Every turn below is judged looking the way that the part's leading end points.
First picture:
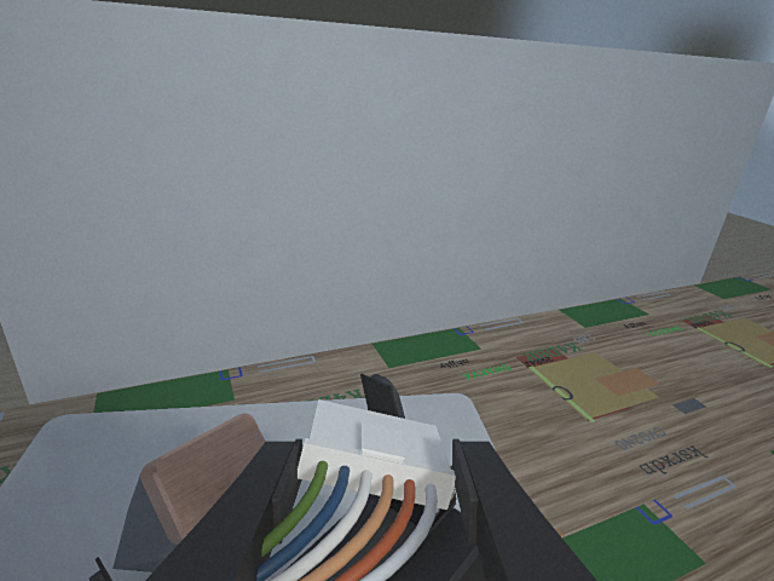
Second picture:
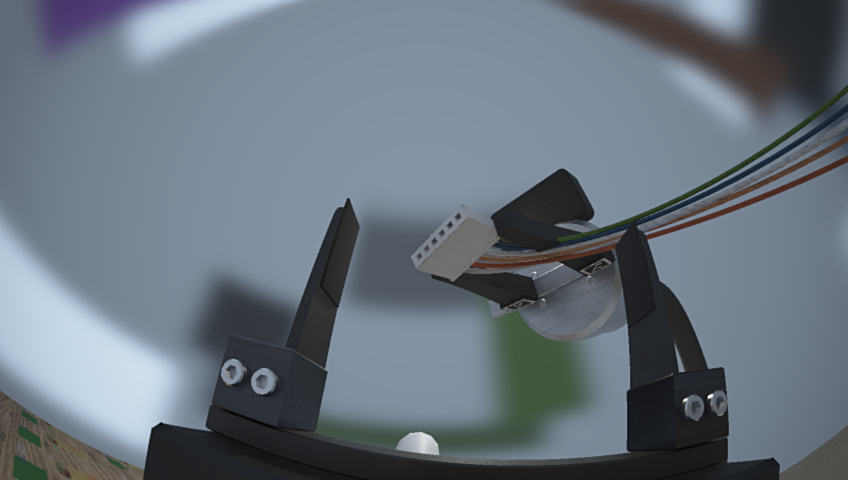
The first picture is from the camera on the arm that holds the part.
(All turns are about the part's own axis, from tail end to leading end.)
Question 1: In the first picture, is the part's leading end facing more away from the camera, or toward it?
Away
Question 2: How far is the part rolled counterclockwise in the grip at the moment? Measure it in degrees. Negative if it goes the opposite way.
-14.7
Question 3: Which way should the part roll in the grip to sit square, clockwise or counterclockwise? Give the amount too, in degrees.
14.7° counterclockwise
